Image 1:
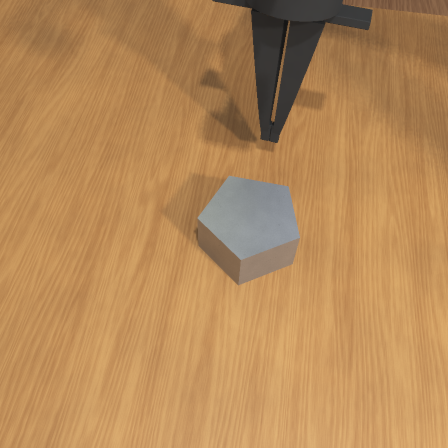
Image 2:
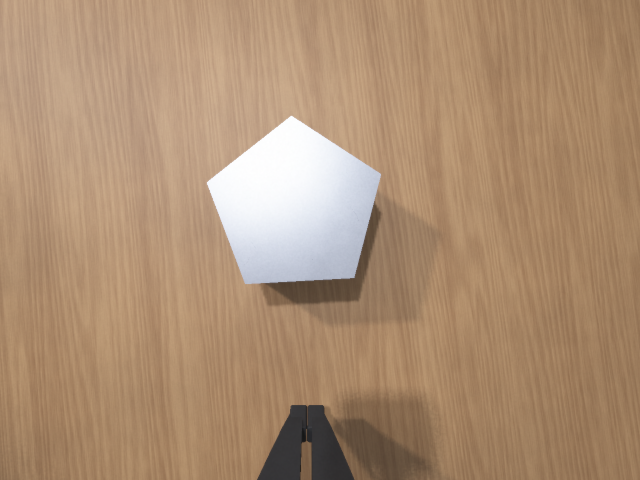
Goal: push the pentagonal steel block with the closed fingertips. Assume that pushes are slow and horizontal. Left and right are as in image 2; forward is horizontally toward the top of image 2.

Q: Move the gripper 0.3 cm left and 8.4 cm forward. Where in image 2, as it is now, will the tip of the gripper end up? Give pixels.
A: [302, 233]

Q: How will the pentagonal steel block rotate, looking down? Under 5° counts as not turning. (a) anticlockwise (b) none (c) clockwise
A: b

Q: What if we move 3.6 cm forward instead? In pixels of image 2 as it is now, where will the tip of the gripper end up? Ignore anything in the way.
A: [307, 335]

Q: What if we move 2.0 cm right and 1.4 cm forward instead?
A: [349, 380]

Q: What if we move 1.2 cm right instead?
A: [332, 411]
